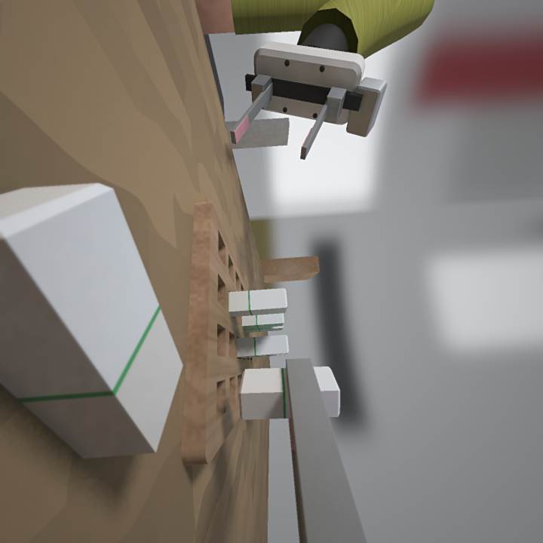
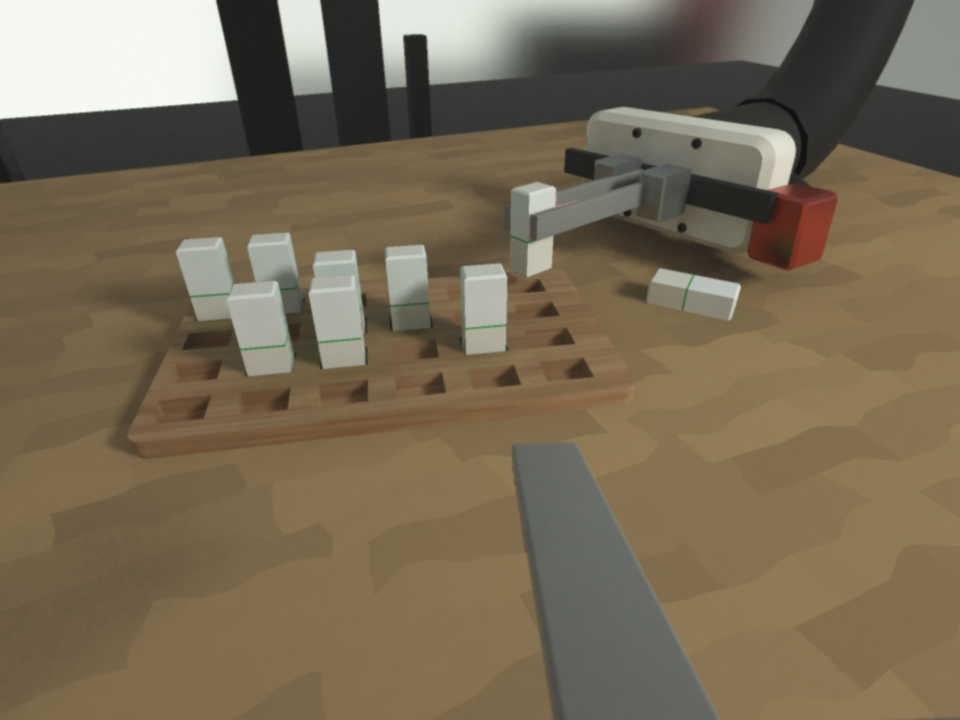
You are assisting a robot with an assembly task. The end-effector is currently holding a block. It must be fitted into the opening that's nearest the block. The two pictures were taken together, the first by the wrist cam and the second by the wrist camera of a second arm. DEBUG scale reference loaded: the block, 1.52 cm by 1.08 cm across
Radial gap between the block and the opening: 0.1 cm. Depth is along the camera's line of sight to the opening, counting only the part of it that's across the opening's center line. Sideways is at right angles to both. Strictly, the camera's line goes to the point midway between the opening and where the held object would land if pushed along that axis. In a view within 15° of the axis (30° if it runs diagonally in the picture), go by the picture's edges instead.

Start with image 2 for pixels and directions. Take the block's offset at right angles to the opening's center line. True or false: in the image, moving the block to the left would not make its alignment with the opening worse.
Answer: True
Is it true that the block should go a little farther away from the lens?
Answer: Yes
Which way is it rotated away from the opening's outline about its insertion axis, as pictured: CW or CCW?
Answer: CCW
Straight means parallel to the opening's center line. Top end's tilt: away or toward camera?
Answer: away
